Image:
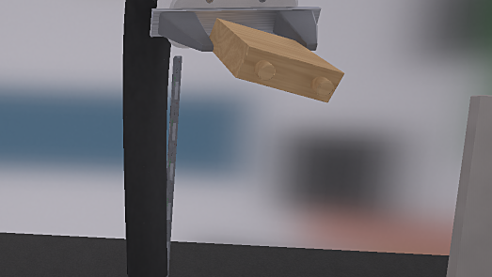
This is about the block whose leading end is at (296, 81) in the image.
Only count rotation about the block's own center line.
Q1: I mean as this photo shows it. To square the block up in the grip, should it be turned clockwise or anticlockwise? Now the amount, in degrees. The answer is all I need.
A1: Anticlockwise, 16°
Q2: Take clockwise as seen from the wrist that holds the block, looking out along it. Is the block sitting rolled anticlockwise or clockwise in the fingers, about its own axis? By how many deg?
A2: Anticlockwise, 16°
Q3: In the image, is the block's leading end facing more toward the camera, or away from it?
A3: Toward
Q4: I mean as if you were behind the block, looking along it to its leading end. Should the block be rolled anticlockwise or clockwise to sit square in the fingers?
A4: Clockwise
